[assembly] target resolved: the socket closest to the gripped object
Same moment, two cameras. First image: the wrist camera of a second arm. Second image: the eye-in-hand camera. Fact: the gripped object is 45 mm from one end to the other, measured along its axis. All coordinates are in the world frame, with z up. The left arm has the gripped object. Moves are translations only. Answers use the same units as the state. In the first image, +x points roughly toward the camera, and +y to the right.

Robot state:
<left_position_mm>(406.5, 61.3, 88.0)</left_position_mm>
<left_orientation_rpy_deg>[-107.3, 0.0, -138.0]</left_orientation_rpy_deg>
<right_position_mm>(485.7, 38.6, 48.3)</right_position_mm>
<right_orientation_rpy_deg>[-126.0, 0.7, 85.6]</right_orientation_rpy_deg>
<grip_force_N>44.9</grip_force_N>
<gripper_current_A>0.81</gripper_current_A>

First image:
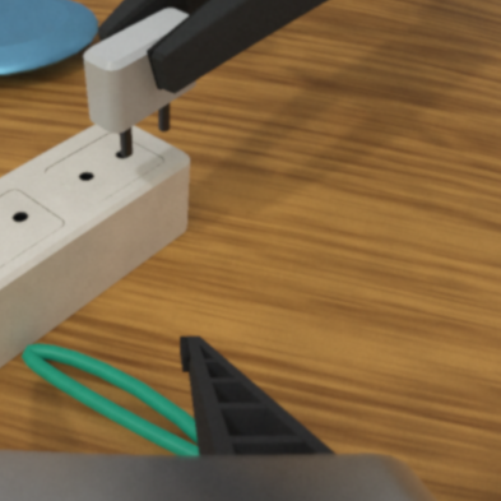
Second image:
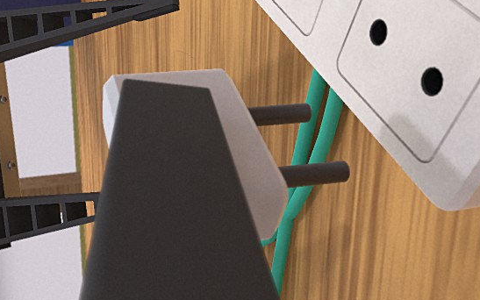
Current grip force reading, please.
44.9 N

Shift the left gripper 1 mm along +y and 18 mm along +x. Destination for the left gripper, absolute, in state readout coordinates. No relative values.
(424.5, 62.3, 88.0)
